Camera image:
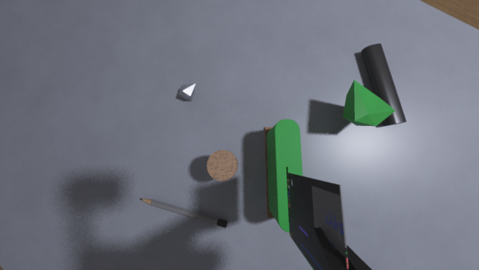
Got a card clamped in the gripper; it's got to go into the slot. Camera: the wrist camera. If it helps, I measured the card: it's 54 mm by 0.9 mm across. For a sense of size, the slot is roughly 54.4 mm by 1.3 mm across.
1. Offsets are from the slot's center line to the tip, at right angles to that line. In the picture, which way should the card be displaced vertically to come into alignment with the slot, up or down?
Up
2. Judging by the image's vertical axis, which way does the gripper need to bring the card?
Up
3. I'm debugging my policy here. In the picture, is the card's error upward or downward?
Downward
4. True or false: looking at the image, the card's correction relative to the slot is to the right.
True
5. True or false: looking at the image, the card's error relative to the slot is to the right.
False
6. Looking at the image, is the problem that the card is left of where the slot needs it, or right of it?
It's left of it.
